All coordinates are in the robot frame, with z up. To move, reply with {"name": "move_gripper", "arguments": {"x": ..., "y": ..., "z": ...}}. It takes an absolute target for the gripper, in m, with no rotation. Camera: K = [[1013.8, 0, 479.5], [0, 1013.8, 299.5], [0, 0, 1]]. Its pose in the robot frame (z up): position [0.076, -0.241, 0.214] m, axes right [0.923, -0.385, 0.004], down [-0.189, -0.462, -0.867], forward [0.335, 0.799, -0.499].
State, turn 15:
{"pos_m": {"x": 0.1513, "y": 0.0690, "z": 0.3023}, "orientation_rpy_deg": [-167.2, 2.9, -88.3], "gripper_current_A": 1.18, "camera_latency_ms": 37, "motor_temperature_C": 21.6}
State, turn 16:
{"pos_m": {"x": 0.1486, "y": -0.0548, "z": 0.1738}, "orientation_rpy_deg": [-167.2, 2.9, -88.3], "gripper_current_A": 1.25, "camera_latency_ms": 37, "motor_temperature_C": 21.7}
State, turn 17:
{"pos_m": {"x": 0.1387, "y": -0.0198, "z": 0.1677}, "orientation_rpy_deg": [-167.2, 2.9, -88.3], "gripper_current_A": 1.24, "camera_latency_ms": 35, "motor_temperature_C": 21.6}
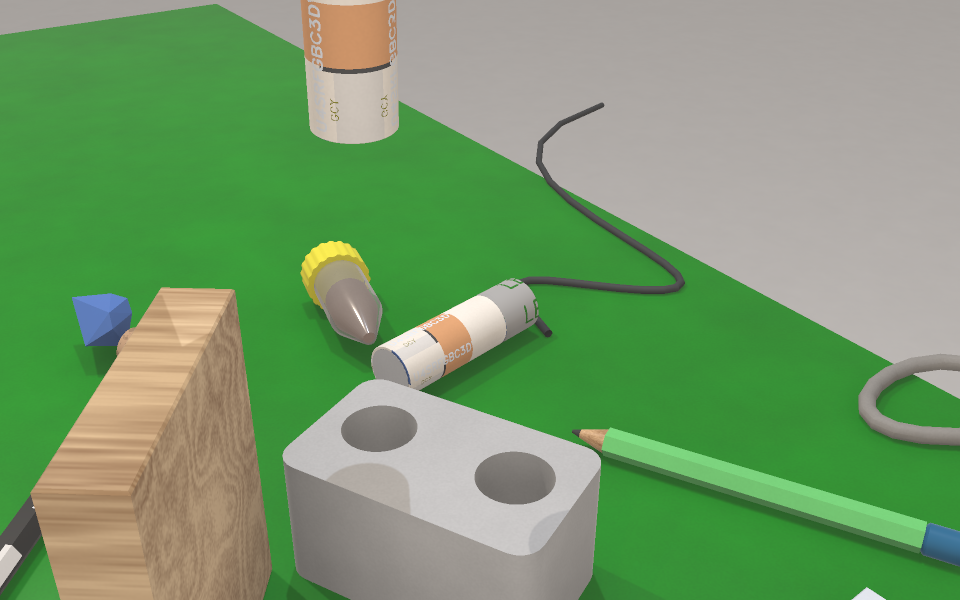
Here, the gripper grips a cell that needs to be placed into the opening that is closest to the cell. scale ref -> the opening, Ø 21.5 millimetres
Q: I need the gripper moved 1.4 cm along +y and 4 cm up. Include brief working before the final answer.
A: Now at {"x": 0.1387, "y": -0.0198, "z": 0.1677}
Move by {"x": 0.0000, "y": 0.0140, "z": 0.0400}
x: 0.1387 + 0.0000 = 0.1387
y: -0.0198 + 0.0140 = -0.0058
z: 0.1677 + 0.0400 = 0.2077
Answer: {"name": "move_gripper", "arguments": {"x": 0.1387, "y": -0.0058, "z": 0.2077}}

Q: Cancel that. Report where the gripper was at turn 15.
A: {"x": 0.1513, "y": 0.0690, "z": 0.3023}
